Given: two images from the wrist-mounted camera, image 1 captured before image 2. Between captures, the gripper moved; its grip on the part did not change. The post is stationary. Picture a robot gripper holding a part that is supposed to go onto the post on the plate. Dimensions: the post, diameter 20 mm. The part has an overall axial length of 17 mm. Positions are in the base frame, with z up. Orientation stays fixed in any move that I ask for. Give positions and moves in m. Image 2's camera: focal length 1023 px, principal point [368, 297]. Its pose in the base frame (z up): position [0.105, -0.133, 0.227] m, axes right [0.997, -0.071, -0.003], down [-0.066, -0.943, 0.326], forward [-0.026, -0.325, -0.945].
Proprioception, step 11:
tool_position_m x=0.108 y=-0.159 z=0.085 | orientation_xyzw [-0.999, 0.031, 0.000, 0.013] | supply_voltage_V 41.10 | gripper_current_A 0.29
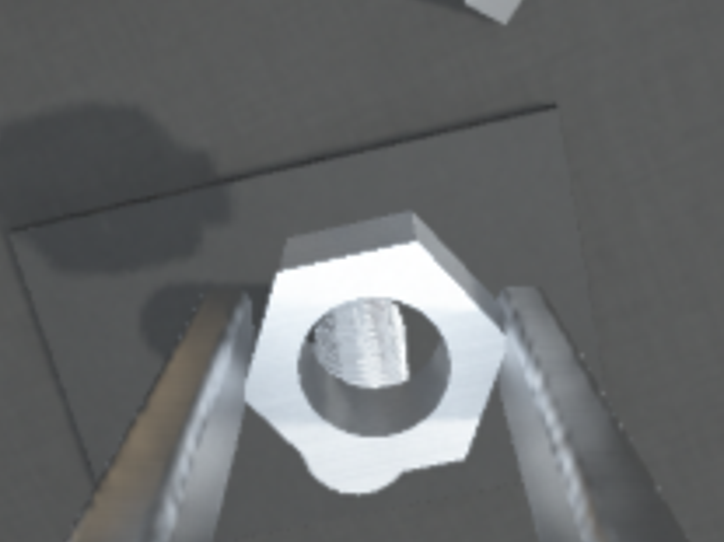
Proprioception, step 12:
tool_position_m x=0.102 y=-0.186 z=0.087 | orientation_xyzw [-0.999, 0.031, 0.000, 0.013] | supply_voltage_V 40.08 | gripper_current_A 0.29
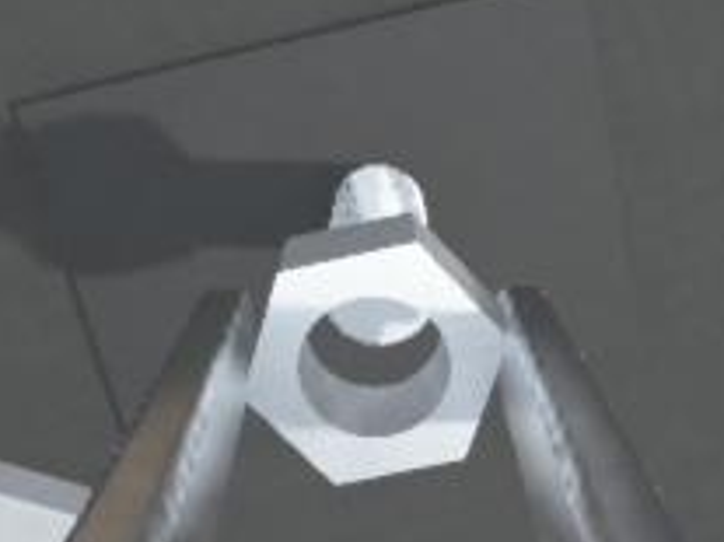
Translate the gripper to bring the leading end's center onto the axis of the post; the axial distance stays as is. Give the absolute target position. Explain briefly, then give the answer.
Now at x=0.102 y=-0.186 z=0.087
Move by x=0.001 y=-0.001 z=0.000
x: 0.102 + 0.001 = 0.103
y: -0.186 - 0.001 = -0.187
z: 0.087 + 0.000 = 0.087
Answer: x=0.103 y=-0.187 z=0.087
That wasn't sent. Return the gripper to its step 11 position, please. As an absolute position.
x=0.108 y=-0.159 z=0.085
